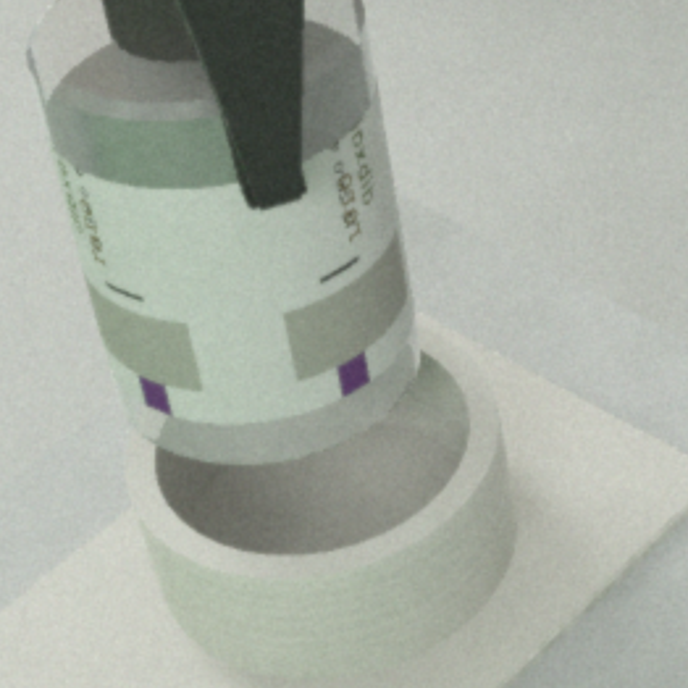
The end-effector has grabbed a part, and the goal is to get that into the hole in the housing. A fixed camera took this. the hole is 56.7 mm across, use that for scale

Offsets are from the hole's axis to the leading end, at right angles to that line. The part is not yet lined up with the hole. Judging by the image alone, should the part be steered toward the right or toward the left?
Toward the right
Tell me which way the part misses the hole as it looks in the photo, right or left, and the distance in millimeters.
Left, 4 millimeters
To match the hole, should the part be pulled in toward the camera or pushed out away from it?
Pulled in
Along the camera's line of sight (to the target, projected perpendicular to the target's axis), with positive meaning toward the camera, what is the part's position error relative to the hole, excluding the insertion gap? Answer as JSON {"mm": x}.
{"mm": -10}
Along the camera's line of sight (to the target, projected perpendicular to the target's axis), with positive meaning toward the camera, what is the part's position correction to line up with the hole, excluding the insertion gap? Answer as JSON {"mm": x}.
{"mm": 10}
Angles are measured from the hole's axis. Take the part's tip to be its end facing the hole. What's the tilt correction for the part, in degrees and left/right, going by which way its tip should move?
2° right
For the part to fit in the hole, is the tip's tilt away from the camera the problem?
No
